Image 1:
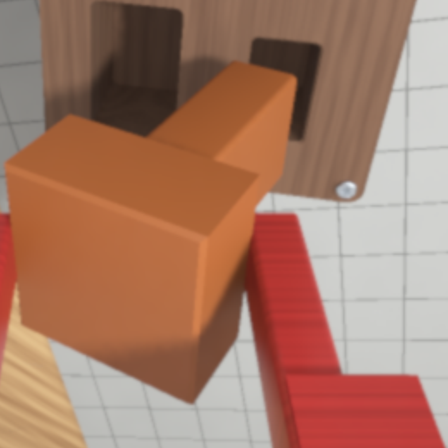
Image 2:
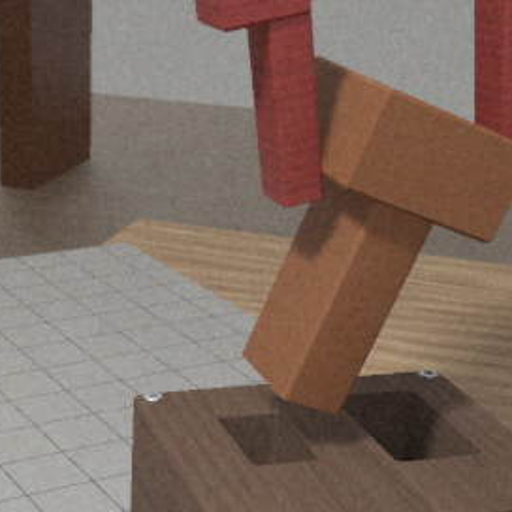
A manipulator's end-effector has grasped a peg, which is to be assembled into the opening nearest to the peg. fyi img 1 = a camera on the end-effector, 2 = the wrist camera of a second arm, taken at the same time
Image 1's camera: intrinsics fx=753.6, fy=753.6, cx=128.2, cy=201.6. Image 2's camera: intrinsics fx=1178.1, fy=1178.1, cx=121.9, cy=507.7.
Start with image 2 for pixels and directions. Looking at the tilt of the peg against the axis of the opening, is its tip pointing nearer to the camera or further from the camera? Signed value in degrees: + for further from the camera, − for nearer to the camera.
-8

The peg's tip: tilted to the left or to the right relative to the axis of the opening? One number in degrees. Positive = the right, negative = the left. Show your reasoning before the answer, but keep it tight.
Tip at [289, 383]
50 mm back along its center line: [371, 209]
If it were straight, that would be at [307, 199]
The difference has a component of 66.0 px to the right
At about 4.0 px/mm, that's 66.0 / 4.0 = 16.5 mm
Its tail end leans asin(16.5 / 50) = 19° that way, so its tip points to the left
=> -19

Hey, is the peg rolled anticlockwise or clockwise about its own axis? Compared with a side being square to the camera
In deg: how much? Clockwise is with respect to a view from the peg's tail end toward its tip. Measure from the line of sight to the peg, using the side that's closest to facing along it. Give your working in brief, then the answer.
Across its tip, its midline runs from [260, 375] to [316, 391]
Square to the camera, that would run from [258, 369] to [319, 397]
So it's rolled about 31° anticlockwise
=> 31° anticlockwise

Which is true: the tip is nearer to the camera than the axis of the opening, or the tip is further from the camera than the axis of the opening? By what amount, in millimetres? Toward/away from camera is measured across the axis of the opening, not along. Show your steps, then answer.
Image 2: tip at [289, 383], opening at [267, 436]
Image 1: tip at [256, 120], opening at [278, 93]
Let g be the gap along the axis, d the offset away from image 2's camera, and s the offset to the right in image 2
s ≈ 4.4 mm
In image 2 it looks 14.8 mm out along the axis: 0.9 g + 0.43 d = 14.8
In image 1 it looks 7.4 mm out along the axis: 0.48 g + 0.77 d - 0.42 s = 7.4
Solving: g = 15.2 mm, d = 2.5 mm
=> 2.5 mm further
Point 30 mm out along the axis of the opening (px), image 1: [275, 150]
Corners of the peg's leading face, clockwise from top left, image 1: [230, 59], [297, 76], [281, 178], [221, 159]
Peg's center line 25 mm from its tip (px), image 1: [216, 163]
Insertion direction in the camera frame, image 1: [0.18, -0.59, 0.78]
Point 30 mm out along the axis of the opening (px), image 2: [276, 333]
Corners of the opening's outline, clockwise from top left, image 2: [217, 415], [279, 410], [320, 458], [255, 465]
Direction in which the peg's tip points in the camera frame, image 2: [-0.37, 0.85, 0.39]
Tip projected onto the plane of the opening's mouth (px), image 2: [284, 433]
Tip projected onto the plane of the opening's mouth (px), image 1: [259, 93]

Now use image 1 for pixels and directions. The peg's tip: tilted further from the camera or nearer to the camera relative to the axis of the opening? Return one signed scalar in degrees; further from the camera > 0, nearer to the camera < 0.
2

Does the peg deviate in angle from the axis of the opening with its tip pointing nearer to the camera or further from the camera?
Further

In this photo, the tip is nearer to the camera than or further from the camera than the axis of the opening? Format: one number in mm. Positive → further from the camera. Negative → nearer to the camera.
0.4
